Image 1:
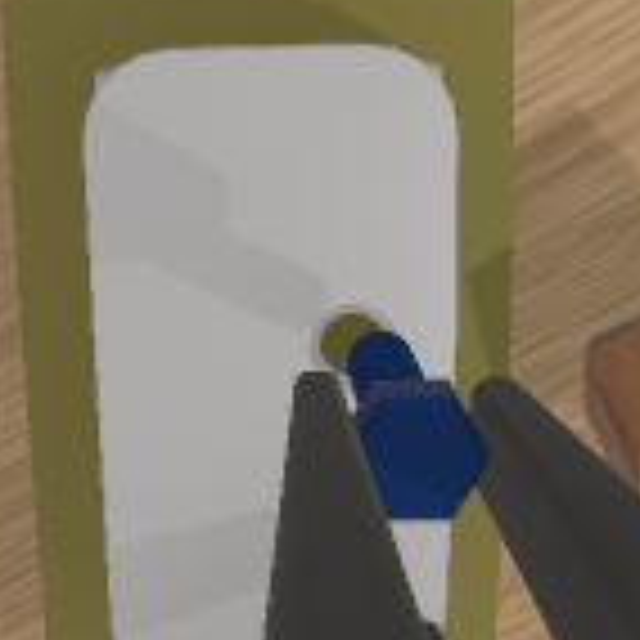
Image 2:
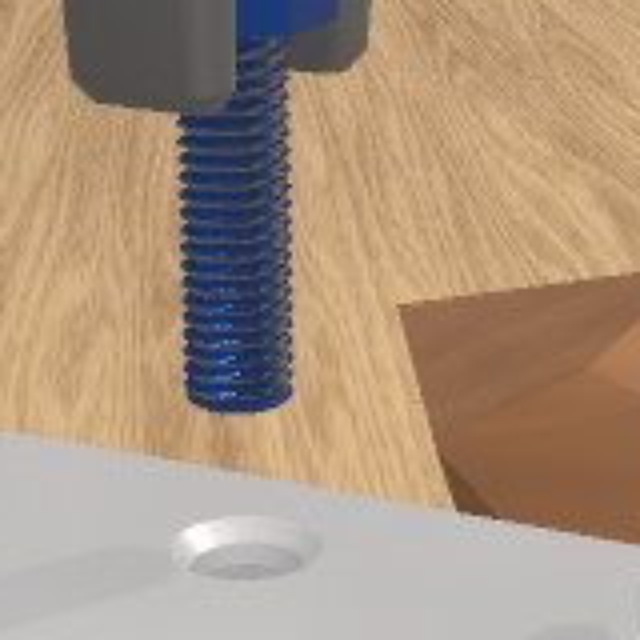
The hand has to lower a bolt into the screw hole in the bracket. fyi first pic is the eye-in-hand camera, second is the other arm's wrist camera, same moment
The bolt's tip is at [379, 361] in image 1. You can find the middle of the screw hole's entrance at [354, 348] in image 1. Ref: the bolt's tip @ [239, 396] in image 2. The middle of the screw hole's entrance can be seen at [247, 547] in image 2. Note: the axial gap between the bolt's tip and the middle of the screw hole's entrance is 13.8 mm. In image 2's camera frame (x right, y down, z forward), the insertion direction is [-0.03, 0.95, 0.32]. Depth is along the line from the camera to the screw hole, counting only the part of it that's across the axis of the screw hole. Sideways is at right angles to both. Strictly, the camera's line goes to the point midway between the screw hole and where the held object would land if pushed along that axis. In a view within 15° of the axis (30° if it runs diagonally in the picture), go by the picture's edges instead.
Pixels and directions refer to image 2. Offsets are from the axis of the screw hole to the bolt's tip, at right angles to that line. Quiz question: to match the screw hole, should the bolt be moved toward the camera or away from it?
Toward it
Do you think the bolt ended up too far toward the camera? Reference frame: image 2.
No
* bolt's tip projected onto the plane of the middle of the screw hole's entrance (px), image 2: [240, 535]
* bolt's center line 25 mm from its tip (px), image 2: [233, 126]
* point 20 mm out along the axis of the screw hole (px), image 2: [245, 340]
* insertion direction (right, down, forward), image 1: [0.03, -0.33, 0.94]
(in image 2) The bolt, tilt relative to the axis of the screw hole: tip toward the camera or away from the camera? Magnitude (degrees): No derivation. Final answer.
away, 1°
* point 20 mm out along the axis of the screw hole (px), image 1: [370, 386]
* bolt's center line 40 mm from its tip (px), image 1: [416, 456]
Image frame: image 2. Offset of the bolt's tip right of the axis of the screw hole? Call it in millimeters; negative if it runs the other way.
-1
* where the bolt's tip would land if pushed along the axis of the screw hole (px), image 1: [367, 337]
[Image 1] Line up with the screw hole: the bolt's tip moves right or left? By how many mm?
left, 3 mm
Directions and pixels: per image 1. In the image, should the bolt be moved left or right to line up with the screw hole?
Left
